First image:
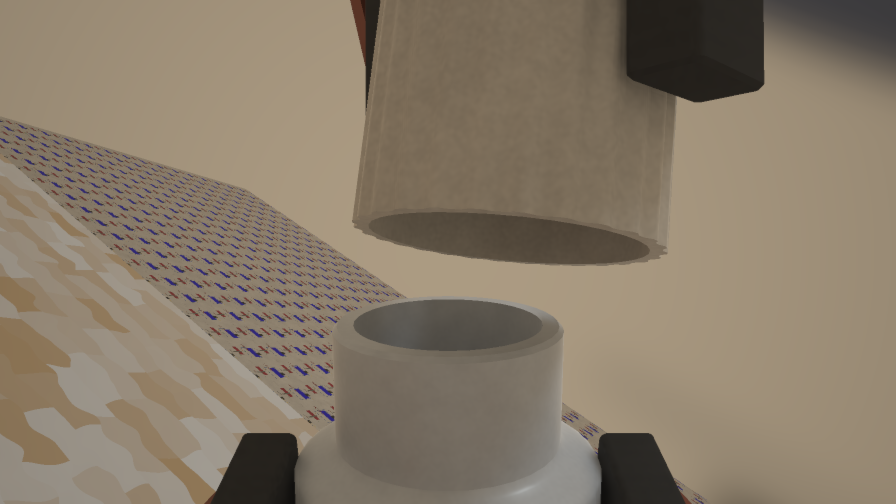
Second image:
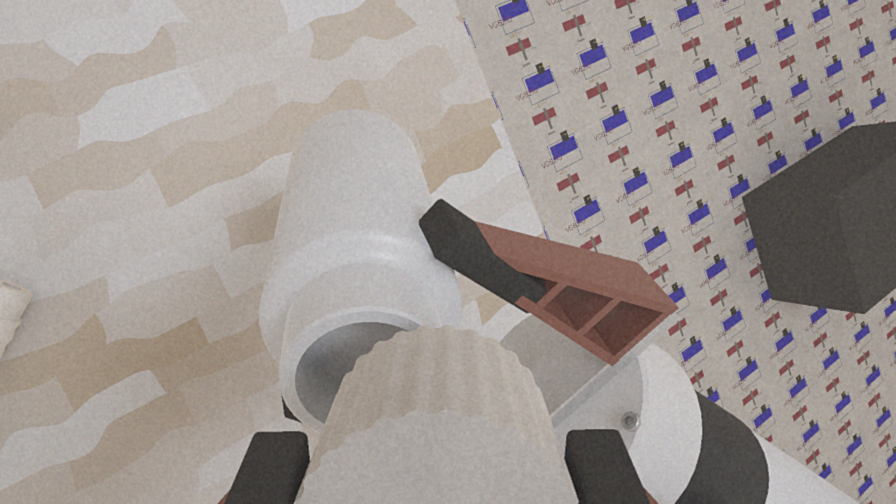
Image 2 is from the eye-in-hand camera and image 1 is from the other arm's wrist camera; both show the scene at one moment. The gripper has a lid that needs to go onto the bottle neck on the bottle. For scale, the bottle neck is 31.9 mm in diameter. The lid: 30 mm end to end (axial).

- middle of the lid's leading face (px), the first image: (505,242)
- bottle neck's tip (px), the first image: (448,321)
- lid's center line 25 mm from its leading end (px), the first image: (524,47)
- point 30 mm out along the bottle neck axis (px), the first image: (448,100)
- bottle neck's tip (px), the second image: (366,379)
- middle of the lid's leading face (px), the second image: (439,426)
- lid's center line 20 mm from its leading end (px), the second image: (437,497)
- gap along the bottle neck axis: 0.012 m
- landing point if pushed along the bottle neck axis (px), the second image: (430,379)
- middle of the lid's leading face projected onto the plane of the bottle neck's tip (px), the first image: (504,342)
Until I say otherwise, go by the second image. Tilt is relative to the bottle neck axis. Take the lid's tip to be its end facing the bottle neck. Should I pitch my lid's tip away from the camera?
No.
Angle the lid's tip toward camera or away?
toward
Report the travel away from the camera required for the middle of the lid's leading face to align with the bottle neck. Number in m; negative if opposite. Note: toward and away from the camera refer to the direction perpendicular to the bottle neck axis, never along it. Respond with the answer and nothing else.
-0.002
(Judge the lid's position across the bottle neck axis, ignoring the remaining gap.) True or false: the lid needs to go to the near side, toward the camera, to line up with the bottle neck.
True
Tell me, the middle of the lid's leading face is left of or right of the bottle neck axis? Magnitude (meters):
right, 0.012 m
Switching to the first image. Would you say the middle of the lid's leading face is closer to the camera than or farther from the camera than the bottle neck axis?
closer
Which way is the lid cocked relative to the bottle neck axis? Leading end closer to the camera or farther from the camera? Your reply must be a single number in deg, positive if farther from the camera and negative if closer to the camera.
-17
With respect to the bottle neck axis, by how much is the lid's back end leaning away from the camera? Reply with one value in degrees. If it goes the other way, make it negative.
17
